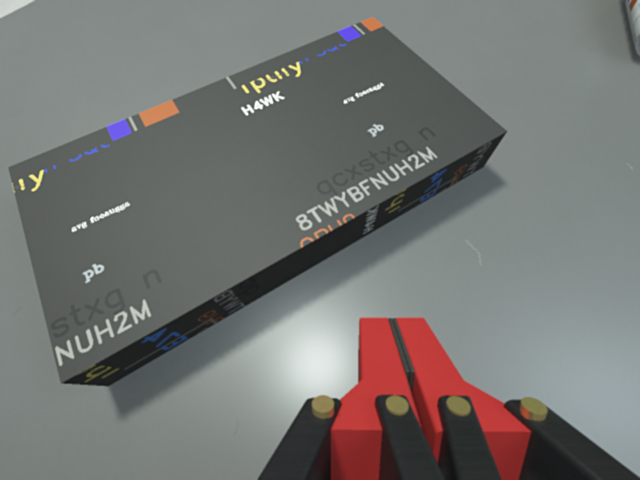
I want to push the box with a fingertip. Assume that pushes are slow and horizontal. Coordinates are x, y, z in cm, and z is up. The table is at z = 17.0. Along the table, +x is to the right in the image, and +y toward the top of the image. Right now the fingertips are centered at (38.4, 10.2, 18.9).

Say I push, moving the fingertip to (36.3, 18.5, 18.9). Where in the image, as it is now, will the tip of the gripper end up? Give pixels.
(322, 143)

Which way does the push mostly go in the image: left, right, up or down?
up

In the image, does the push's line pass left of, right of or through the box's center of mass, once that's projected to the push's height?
Right of it

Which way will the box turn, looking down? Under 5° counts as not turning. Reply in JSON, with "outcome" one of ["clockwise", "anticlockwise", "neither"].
{"outcome": "anticlockwise"}

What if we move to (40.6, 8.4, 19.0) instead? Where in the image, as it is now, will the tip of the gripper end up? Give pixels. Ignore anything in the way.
(470, 402)
